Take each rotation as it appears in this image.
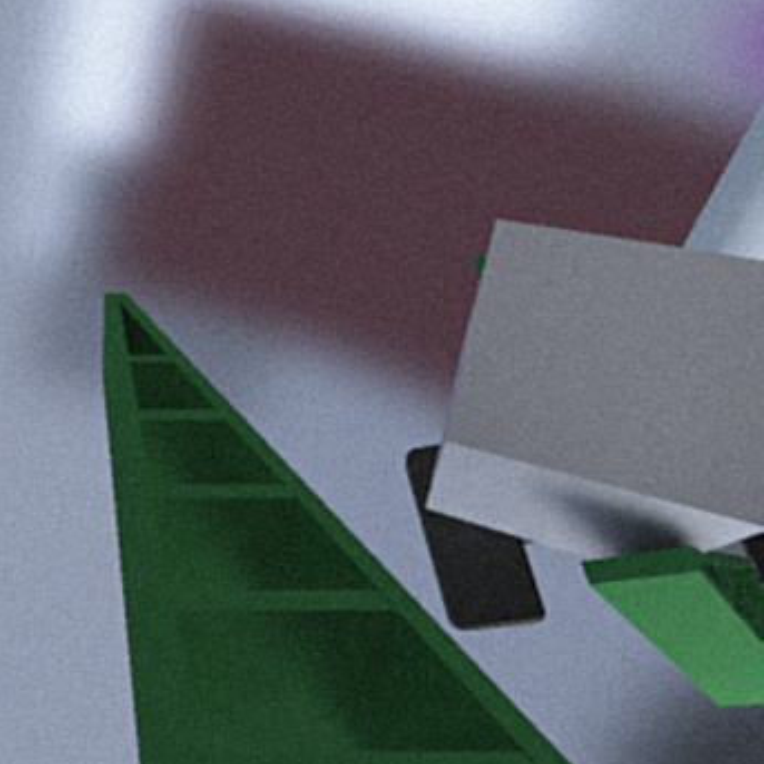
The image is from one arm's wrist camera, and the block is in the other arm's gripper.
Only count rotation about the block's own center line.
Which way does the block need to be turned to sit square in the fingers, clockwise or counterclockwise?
counterclockwise
